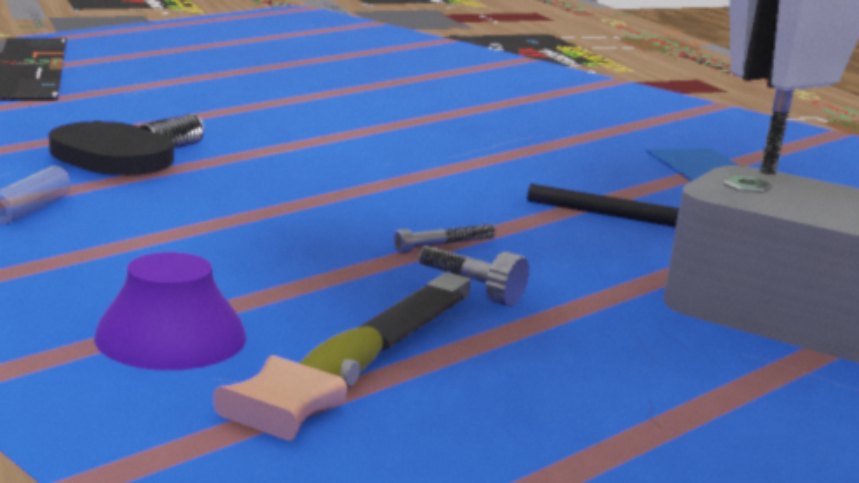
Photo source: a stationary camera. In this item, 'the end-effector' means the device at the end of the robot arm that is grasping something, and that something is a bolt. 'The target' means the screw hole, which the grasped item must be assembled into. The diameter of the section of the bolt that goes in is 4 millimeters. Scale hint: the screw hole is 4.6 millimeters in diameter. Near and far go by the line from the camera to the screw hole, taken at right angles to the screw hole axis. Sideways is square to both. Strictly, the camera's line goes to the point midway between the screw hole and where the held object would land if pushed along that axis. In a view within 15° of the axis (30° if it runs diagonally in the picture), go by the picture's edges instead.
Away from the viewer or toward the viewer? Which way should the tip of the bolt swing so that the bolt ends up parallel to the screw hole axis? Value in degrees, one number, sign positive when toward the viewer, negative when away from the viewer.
0
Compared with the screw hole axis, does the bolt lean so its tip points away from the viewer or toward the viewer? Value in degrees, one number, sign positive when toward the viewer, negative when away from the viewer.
0
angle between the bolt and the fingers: 0°
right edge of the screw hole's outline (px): (758, 183)
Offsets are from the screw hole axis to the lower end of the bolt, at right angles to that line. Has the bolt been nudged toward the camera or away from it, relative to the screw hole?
Away from it
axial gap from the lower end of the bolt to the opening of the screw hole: 1.0 mm
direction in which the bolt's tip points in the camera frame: [-0.03, 0.89, 0.45]
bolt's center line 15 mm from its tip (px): (781, 109)
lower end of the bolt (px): (767, 173)
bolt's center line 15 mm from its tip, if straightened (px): (781, 109)
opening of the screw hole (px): (748, 182)
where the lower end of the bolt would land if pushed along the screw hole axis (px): (766, 177)
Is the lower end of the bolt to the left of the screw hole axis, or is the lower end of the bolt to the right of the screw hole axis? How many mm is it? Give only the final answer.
right, 3.8 mm
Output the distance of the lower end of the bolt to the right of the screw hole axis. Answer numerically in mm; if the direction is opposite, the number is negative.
3.8
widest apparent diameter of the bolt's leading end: 18 px
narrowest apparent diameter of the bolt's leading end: 5 px
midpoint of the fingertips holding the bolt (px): (783, 81)
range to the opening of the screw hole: 31.2 cm
